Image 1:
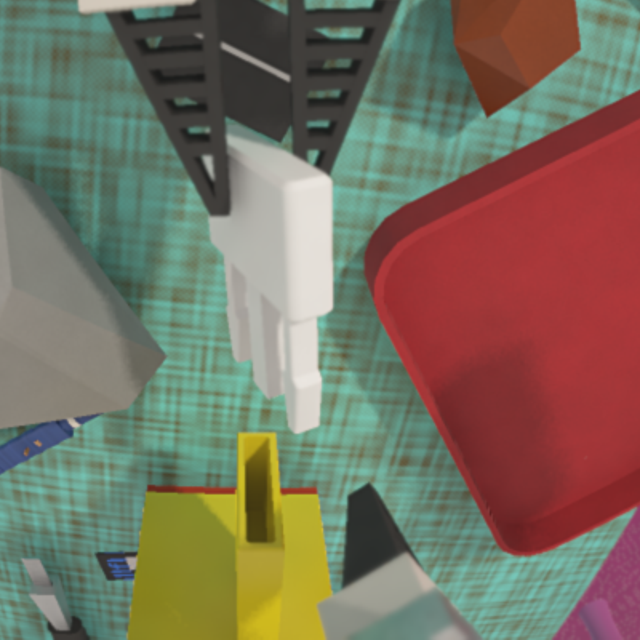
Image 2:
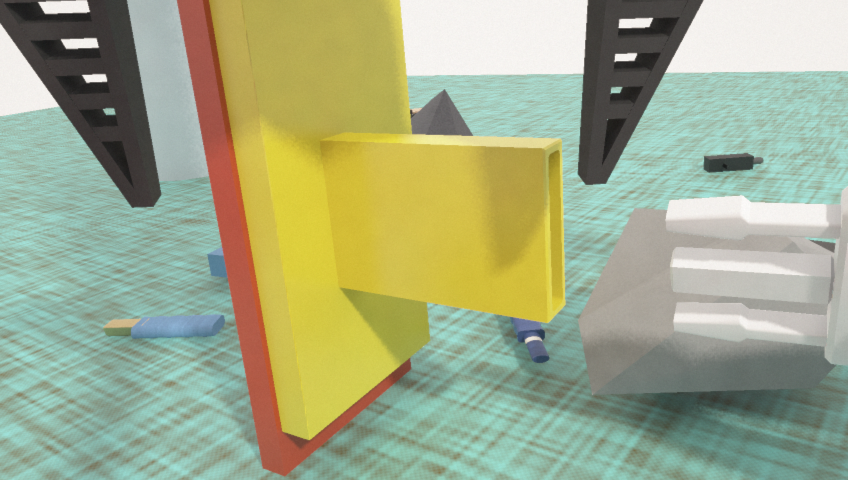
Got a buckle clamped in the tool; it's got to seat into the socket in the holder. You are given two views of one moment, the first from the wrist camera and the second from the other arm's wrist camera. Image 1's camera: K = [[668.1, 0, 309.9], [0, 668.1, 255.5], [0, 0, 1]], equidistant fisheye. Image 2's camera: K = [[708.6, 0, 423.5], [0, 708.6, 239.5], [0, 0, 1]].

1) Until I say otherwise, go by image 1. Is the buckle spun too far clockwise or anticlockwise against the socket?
anticlockwise

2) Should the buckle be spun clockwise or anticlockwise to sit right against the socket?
clockwise

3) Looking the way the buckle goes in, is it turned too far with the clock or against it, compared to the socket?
Against it

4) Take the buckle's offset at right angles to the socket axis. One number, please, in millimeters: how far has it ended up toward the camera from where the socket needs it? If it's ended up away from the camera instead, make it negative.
-4.1 mm

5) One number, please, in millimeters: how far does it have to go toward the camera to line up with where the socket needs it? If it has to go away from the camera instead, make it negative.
+4.1 mm

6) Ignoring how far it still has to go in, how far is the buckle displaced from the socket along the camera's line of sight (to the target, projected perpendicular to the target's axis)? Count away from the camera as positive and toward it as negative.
+4.1 mm

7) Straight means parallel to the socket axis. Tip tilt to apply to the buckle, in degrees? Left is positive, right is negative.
+5°

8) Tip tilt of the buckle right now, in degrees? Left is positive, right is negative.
-5°

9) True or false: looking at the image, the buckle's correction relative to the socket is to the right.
False

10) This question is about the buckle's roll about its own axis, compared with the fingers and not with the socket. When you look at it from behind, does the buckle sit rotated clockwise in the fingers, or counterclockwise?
counterclockwise

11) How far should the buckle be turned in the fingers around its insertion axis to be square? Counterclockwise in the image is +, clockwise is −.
-24°
